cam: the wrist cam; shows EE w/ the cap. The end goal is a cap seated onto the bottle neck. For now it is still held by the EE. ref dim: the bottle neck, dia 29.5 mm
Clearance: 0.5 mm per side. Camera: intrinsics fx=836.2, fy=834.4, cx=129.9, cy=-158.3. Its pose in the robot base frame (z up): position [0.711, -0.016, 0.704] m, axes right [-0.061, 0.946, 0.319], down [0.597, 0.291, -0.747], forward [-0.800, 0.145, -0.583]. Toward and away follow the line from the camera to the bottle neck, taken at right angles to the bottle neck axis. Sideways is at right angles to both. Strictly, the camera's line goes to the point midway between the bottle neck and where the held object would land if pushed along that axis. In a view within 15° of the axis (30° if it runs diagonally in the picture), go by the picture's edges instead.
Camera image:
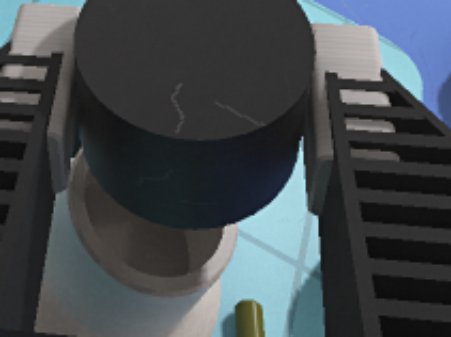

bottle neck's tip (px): (155, 200)
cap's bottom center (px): (189, 126)
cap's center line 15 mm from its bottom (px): (192, 63)
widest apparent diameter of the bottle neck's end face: 182 px
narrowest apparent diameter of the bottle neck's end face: 149 px
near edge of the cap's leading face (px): (135, 215)
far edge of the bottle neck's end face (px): (193, 142)
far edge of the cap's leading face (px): (234, 52)
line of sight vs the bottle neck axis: 35°
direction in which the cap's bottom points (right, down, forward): [0.01, 0.81, 0.58]
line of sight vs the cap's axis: 36°
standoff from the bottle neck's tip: 15.0 mm
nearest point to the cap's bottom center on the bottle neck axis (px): (188, 151)
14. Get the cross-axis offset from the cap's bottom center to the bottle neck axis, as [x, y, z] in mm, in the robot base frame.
[4.4, -0.1, 0.0]
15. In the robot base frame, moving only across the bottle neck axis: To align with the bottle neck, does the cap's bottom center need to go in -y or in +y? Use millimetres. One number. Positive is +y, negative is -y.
-0.1
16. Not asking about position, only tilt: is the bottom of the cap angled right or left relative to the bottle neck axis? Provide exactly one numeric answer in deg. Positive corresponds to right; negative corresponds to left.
17
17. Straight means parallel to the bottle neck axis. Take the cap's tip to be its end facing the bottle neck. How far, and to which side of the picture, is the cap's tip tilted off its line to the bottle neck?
17° to the right
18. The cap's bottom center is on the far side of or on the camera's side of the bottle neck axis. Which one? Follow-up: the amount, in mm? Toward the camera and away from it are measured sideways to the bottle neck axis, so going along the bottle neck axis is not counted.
3.9 mm to the far side
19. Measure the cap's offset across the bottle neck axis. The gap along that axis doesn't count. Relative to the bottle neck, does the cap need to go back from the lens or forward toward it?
Forward toward the lens, 3.9 mm.
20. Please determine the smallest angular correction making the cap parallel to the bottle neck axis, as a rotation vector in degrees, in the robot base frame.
[-19, 1, 0]
